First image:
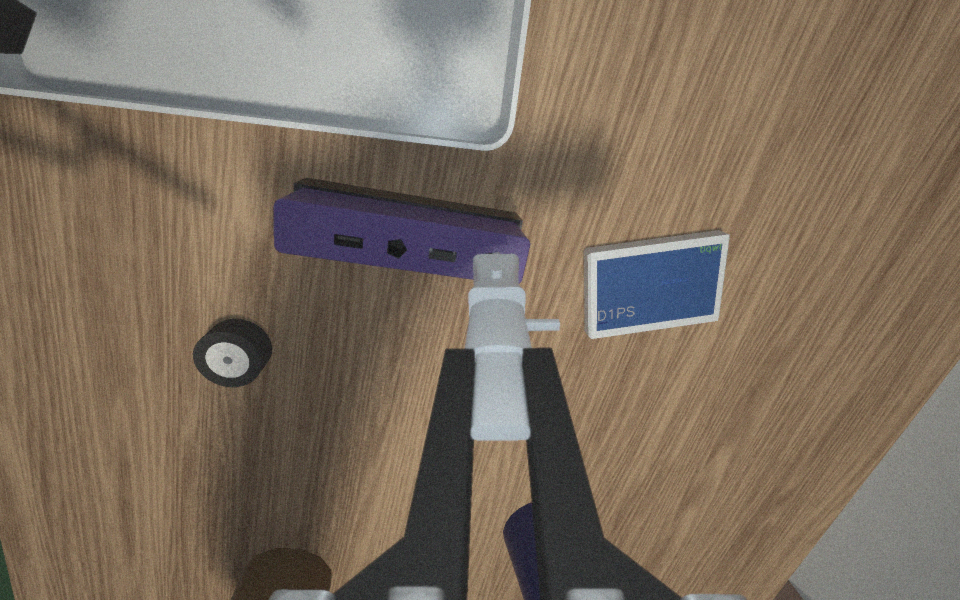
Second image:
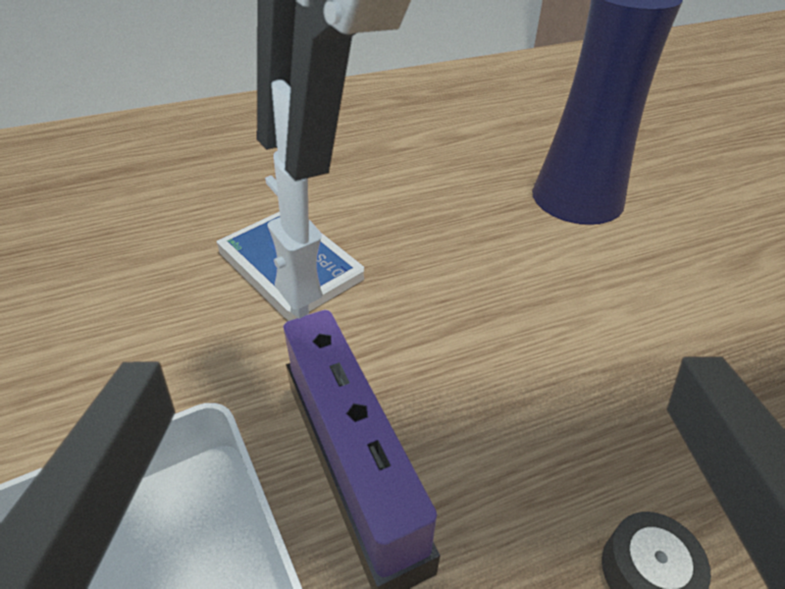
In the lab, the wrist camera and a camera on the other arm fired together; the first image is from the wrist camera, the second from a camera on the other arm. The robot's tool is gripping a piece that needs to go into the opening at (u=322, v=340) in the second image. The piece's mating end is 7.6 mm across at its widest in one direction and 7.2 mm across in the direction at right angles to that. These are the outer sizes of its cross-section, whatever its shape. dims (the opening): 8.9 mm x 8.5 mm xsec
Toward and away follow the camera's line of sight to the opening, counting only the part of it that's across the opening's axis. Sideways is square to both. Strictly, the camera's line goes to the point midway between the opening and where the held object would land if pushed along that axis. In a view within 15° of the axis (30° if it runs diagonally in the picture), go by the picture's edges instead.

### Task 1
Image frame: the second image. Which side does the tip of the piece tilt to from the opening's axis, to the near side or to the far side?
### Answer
Far side
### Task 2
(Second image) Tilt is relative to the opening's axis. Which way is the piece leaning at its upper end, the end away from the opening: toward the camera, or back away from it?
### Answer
Toward the camera
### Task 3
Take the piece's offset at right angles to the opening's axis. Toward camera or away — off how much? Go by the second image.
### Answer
2.5 mm toward the camera.
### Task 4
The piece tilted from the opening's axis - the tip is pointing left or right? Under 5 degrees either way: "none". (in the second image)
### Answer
none
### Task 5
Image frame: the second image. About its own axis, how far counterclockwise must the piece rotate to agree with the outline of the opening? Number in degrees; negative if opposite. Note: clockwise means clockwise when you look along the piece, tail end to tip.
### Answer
-12
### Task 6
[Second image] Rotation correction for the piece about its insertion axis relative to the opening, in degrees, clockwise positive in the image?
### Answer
+12
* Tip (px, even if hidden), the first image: [495, 259]
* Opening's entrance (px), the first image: [487, 261]
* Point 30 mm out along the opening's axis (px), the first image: [495, 284]
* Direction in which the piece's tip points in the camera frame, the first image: [0.03, -0.40, 0.91]
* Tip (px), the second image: [300, 311]
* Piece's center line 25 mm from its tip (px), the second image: [297, 272]
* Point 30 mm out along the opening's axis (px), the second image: [317, 293]
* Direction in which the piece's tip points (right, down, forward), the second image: [-0.09, 0.64, 0.76]
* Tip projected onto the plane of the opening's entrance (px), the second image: [305, 347]
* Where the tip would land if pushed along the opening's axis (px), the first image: [489, 244]
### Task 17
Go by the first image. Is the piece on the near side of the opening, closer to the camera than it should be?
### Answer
Yes
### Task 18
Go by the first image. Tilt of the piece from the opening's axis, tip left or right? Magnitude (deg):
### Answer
Right, 7 degrees
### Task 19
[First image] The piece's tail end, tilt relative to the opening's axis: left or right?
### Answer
Left
